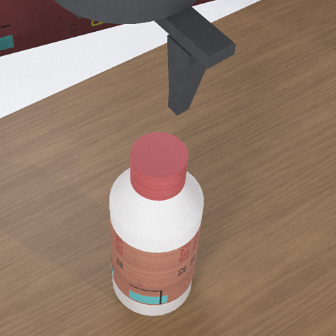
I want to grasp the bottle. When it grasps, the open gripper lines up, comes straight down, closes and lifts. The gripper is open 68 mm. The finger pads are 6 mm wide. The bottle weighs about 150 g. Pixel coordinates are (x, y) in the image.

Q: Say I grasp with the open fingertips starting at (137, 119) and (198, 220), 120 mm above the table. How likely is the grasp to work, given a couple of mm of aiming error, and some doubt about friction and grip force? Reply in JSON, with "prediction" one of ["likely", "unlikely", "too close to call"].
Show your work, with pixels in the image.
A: Way in: clear.
The fingers overlap it by 9 mm from their tips.
Width at the pads: 27 mm
Once gripped, the pads press on it about 5° from head-on.
Weight: about 150 g
Center of mass: (154, 233), 3 mm horizontally from the middle of where it's gripped
The pads can hold that.
Answer: {"prediction": "likely"}
